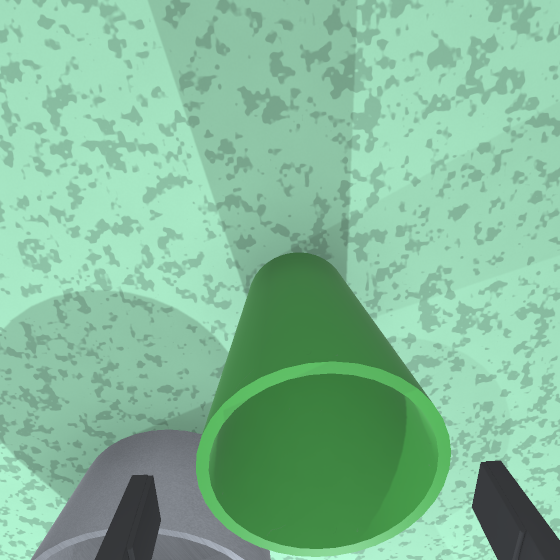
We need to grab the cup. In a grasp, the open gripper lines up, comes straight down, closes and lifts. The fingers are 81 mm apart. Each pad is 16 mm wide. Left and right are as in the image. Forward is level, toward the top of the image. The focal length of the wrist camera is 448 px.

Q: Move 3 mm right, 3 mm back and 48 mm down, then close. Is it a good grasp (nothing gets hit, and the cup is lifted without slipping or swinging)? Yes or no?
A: Yes

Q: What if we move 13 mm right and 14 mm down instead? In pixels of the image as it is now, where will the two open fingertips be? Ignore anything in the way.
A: (215, 454) and (498, 443)
